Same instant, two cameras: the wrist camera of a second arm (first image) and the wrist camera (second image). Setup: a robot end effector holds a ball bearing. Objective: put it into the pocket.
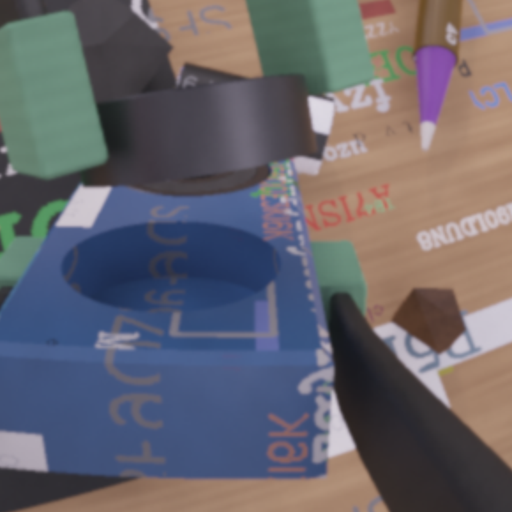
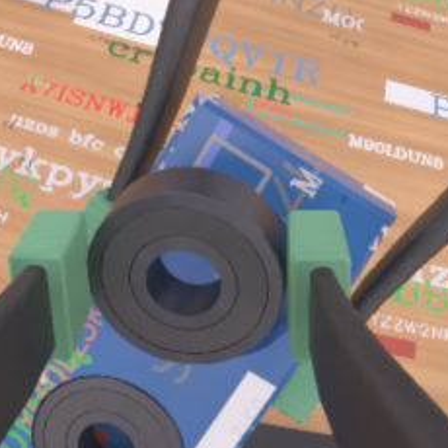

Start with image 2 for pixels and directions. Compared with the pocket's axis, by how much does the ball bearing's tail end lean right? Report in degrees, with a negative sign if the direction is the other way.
1

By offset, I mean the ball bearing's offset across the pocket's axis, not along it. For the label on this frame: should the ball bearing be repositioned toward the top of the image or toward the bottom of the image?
Bottom

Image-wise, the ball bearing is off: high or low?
High

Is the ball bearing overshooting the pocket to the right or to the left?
left

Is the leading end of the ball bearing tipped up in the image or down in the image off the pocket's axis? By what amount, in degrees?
Up, 16°

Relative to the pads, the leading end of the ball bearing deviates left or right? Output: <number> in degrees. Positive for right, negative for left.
7
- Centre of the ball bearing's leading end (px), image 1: (199, 168)
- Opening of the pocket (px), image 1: (170, 261)
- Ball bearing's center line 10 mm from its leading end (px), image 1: (188, 93)
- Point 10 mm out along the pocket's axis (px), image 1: (168, 197)
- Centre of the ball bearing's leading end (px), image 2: (195, 253)
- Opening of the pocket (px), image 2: (218, 276)
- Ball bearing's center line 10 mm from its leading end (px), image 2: (183, 283)
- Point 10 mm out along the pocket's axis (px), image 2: (208, 289)
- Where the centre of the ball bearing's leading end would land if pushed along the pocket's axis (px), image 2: (213, 235)
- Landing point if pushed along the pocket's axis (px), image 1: (202, 279)
